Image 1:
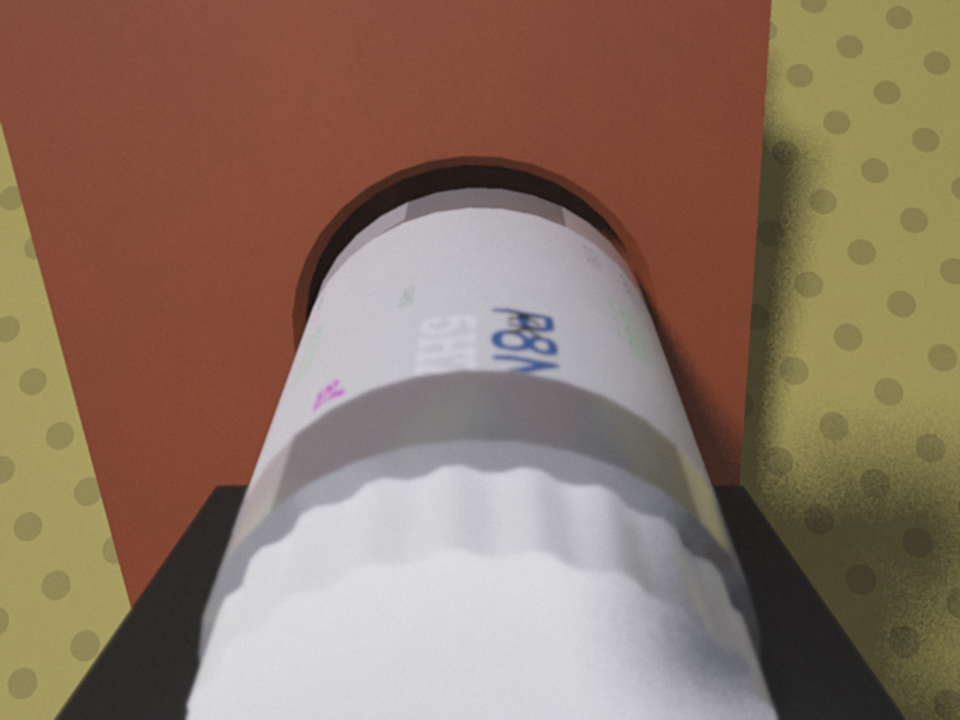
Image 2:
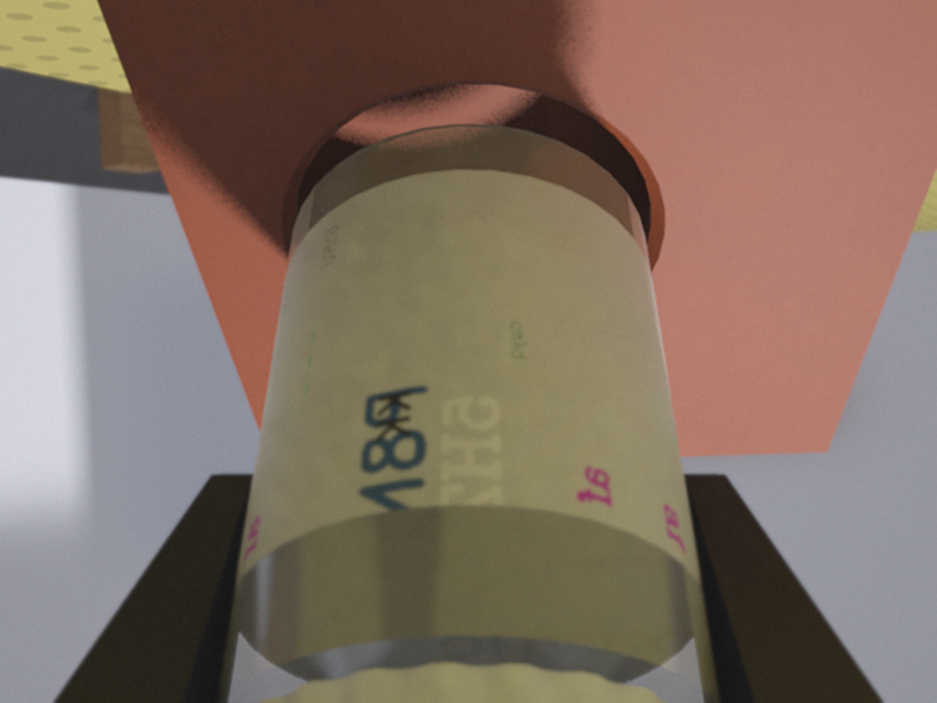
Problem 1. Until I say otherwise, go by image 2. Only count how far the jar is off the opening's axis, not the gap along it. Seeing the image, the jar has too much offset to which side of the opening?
The left
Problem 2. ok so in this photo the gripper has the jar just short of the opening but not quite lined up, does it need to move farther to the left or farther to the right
farther to the right
